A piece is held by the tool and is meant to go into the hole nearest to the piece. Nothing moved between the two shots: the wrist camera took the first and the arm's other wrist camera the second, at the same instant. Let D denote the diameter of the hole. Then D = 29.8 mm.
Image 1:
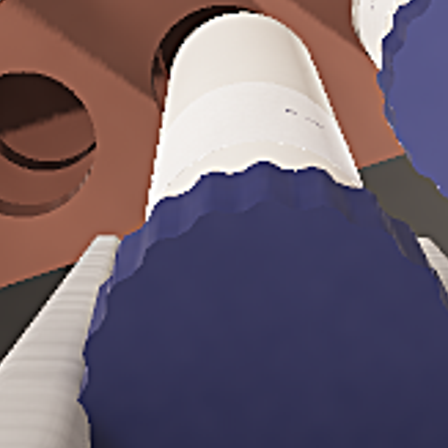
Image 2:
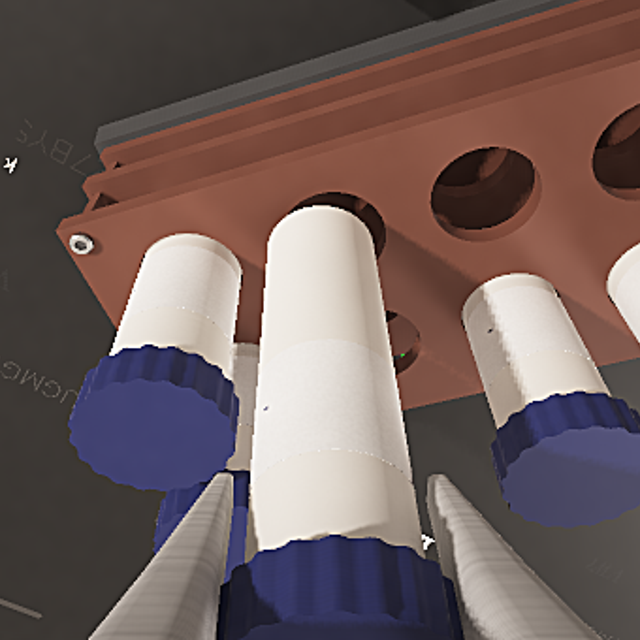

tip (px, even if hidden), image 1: (242, 83)
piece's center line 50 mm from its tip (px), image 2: (326, 389)
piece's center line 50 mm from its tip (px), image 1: (253, 179)
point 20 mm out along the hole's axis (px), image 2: (336, 282)
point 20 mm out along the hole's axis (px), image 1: (225, 108)
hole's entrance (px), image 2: (333, 237)
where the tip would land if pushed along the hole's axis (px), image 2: (320, 238)
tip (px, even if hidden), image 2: (320, 248)
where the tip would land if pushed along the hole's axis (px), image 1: (242, 76)
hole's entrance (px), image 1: (224, 77)
